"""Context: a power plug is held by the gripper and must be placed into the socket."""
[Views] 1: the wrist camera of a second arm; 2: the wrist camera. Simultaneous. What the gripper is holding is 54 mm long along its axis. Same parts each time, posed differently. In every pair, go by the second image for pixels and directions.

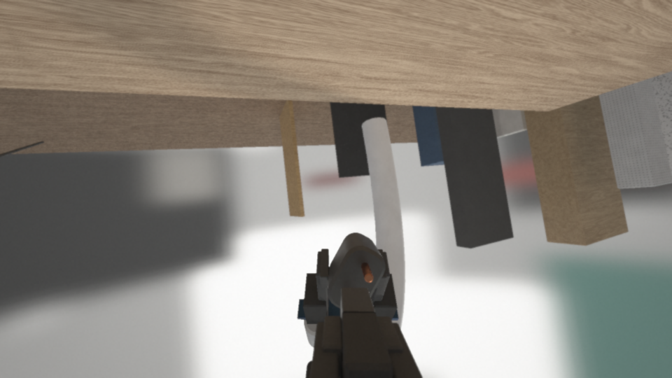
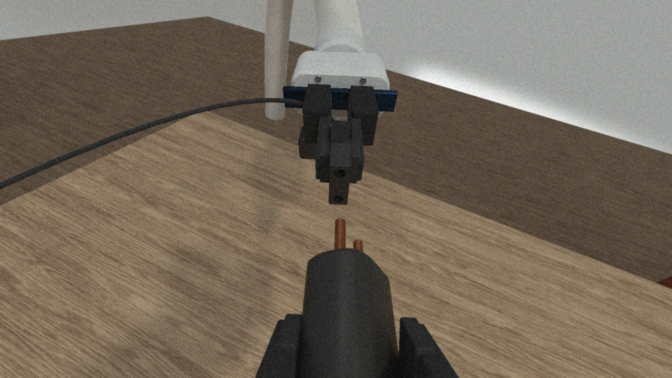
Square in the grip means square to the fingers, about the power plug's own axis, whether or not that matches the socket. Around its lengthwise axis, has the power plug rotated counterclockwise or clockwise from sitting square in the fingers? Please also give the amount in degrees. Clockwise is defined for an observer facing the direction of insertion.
Counterclockwise, 28°
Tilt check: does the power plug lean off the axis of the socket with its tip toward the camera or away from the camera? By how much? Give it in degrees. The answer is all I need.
Toward, 2°
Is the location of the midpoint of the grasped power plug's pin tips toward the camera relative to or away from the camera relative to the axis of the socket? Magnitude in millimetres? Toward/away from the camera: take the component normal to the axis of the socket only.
Away, 0.2 mm
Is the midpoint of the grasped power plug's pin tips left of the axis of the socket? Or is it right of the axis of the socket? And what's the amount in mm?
Right, 4.8 mm
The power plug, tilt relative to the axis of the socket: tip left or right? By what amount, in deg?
0°
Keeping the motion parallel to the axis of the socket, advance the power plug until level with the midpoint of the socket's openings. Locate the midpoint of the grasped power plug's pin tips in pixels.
(348, 187)

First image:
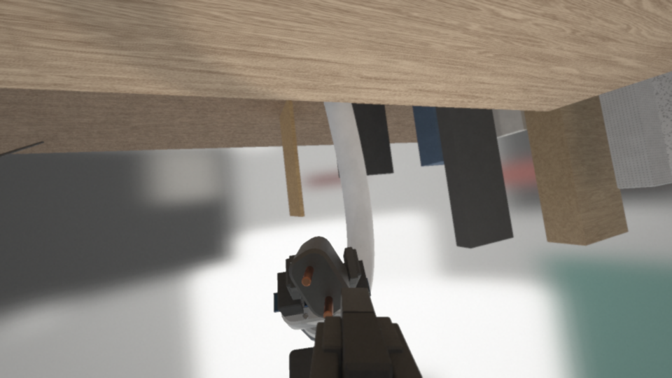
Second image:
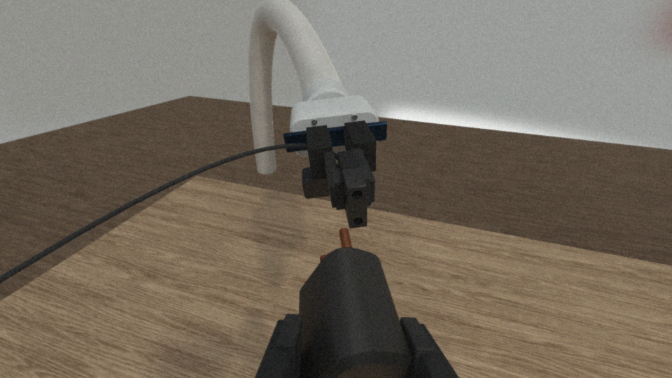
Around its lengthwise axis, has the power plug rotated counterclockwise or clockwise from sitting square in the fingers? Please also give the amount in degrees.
Clockwise, 27°
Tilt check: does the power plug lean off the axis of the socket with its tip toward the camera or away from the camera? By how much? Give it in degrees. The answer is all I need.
0°
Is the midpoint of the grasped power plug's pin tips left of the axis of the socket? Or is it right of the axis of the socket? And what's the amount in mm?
Left, 15.6 mm
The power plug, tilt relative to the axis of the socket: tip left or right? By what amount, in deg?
0°
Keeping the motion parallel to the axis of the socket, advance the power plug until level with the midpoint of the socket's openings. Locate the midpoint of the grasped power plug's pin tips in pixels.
(328, 212)

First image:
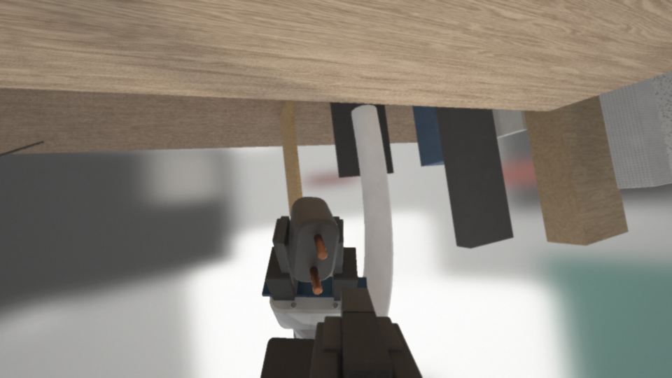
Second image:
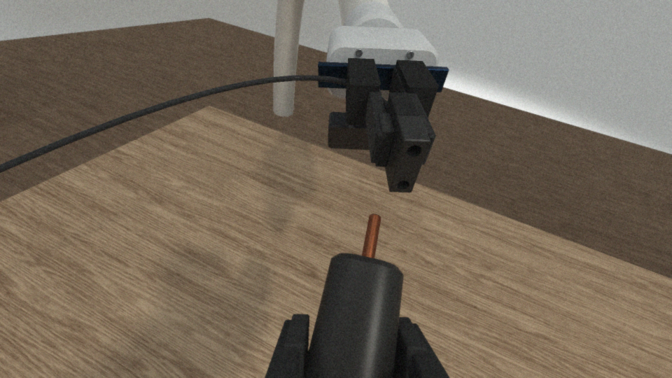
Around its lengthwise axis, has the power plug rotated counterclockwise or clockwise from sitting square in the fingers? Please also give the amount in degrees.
Counterclockwise, 8°
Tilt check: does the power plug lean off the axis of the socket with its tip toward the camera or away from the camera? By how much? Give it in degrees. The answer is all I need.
Toward, 13°
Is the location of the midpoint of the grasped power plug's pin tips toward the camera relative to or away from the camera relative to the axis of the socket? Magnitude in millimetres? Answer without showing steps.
Away, 7.7 mm
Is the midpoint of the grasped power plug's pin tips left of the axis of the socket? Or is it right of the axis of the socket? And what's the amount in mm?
Left, 17.4 mm
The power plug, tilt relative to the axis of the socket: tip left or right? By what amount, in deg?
Right, 17°
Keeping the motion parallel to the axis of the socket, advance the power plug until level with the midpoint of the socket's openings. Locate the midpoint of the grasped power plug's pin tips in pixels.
(370, 188)

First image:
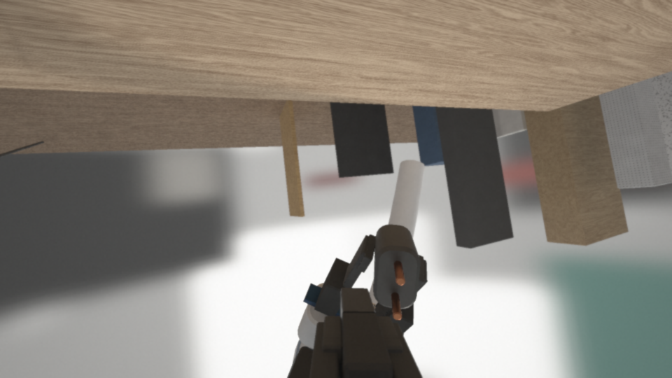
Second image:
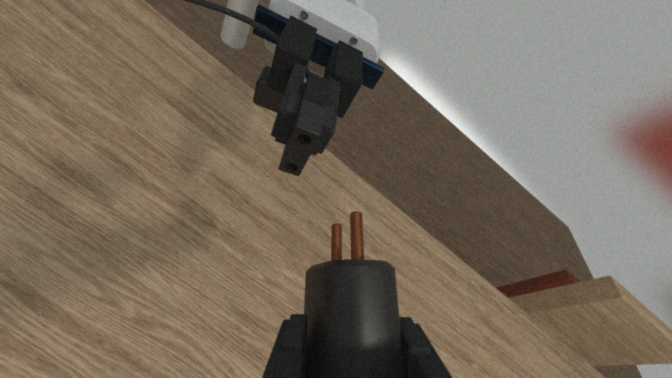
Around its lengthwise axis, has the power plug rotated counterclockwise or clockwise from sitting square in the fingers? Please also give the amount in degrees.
Clockwise, 20°
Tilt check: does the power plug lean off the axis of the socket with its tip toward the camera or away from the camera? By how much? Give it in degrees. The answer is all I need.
Toward, 14°
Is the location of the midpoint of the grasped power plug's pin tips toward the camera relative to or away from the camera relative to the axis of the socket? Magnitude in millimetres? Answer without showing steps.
Away, 5.4 mm
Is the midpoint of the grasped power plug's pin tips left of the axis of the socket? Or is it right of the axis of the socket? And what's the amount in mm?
Right, 23.0 mm
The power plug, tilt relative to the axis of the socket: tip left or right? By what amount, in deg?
Left, 6°
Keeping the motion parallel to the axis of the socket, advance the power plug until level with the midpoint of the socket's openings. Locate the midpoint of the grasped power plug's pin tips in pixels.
(348, 170)
